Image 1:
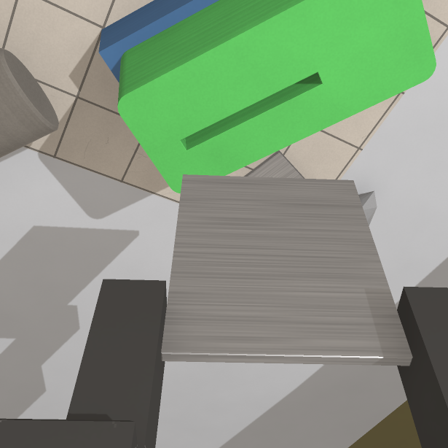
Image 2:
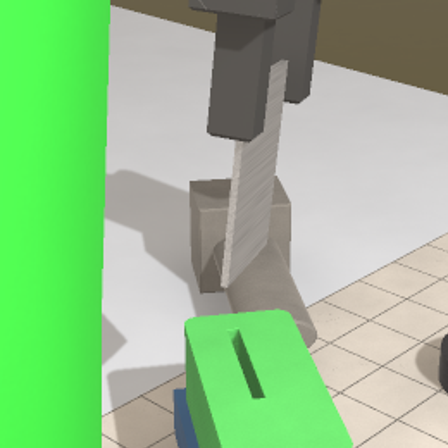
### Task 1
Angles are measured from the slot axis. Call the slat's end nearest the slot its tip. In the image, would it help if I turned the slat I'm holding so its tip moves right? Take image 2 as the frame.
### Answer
Yes

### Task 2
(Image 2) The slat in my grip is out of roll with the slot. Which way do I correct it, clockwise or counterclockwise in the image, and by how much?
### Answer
Counterclockwise, by 28°.

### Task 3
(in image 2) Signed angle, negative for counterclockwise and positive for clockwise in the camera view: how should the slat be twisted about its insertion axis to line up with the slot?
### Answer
-28°

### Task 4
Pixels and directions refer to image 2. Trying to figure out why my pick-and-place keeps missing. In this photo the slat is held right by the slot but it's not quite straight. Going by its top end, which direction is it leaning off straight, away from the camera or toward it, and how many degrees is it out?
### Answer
Away from the camera, 5°
